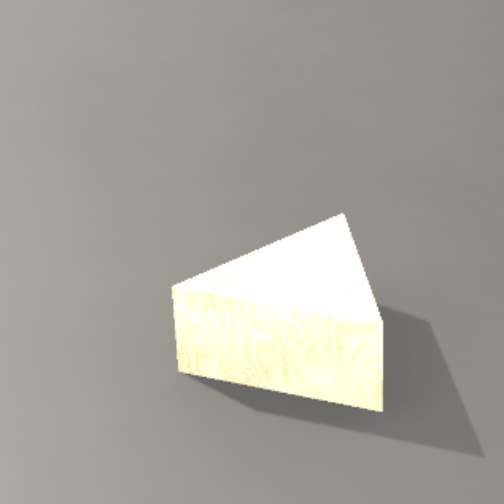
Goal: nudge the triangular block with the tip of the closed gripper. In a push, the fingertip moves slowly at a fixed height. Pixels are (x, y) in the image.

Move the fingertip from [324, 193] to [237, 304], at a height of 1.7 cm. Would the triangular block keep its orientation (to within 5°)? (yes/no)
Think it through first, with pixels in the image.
In the image, it goes mostly down.
The center of mass is at [300, 314]. Projected to the push's height, it's at [300, 295].
The push's line passes left of the center of mass.
Pushing down, left of the center of mass, turns it counterclockwise.
Answer: no
